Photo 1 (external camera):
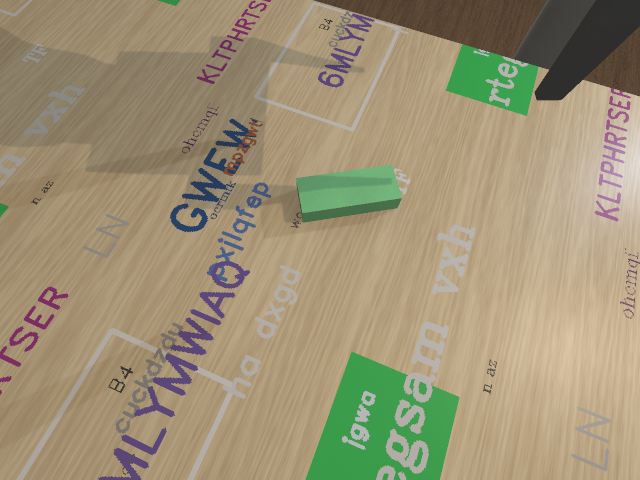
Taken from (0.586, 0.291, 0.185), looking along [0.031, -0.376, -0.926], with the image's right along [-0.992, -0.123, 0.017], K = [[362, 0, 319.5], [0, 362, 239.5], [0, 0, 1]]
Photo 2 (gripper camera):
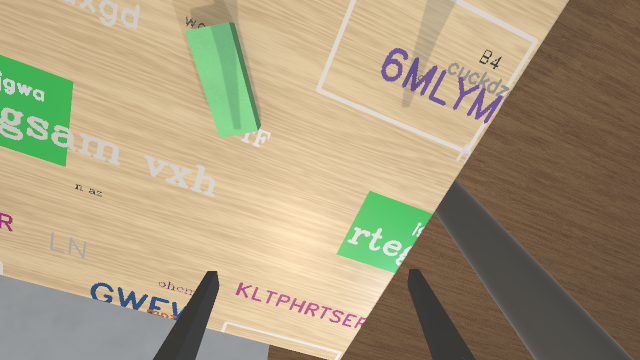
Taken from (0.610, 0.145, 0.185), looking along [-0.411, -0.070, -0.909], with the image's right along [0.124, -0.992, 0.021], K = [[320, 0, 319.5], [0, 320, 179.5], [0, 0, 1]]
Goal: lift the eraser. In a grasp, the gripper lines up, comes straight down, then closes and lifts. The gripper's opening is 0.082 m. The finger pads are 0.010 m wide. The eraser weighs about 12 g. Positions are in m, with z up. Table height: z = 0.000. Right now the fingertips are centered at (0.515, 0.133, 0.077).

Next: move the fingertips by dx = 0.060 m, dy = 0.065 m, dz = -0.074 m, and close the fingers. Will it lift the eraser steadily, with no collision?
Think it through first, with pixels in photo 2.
Open fingertips: (133, 89) and (283, 89)
Their height above the table: 0.003 m
Way in: clear.
The fingers overlap it by 0.009 m from their tips.
Width at the pads: 0.022 m
Once gripped, the pads press on it head-on.
Weight: about 12 g
Center of mass: (226, 82), 0.004 m horizontally from the middle of where it's gripped
The pads can hold that.
Answer: Yes.
